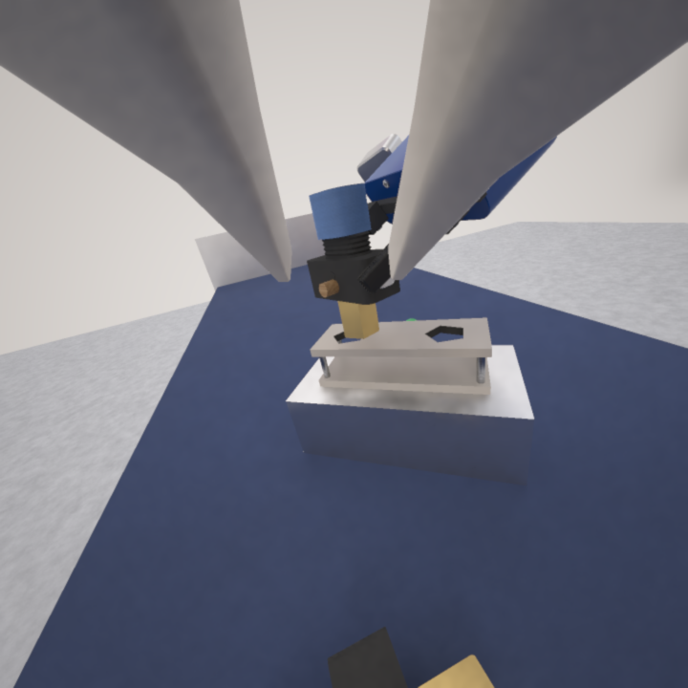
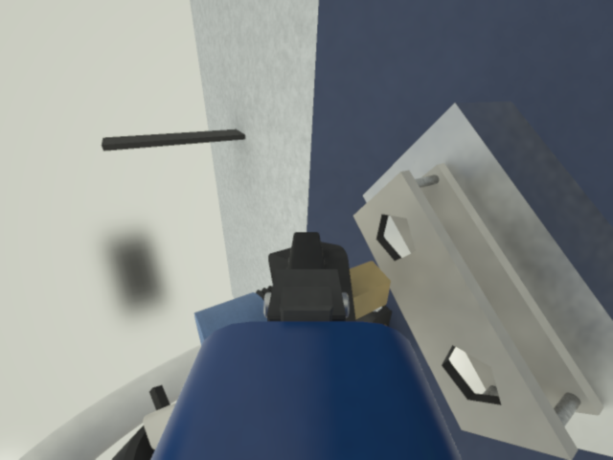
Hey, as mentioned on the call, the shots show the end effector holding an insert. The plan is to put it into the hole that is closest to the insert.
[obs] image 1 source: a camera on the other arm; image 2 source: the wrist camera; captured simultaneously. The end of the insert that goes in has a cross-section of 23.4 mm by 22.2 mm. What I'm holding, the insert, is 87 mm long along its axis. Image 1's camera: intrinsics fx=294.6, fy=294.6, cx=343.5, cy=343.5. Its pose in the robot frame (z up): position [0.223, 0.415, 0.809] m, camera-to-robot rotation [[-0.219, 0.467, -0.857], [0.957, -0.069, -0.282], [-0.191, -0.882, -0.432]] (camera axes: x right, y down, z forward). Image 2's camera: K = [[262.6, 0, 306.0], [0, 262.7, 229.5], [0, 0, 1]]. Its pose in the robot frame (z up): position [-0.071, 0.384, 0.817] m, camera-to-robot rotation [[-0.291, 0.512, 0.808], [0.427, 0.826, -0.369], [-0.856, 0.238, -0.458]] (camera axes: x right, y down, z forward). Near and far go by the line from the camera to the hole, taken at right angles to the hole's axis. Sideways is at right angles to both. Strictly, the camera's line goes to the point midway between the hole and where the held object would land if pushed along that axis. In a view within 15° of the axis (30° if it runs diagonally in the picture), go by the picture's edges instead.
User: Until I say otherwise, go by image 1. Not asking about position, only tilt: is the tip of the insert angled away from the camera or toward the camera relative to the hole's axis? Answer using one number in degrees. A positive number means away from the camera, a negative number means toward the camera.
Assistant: -2
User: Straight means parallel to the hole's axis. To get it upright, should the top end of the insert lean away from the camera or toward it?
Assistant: toward
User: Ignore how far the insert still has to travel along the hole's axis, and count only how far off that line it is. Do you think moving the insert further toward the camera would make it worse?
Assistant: Yes
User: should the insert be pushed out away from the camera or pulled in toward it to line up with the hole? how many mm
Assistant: pushed out away from the camera, 22.2 mm
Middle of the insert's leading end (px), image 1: [361, 332]
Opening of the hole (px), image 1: [349, 335]
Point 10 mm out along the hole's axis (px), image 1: [347, 323]
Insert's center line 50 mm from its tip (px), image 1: [348, 257]
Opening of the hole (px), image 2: [394, 236]
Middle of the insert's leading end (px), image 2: [375, 282]
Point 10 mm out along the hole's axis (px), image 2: [379, 241]
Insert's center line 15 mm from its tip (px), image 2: [353, 291]
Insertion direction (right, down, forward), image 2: [0.86, -0.24, 0.46]
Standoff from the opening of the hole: 10.6 mm
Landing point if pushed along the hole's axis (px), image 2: [389, 275]
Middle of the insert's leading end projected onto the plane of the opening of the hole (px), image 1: [364, 346]
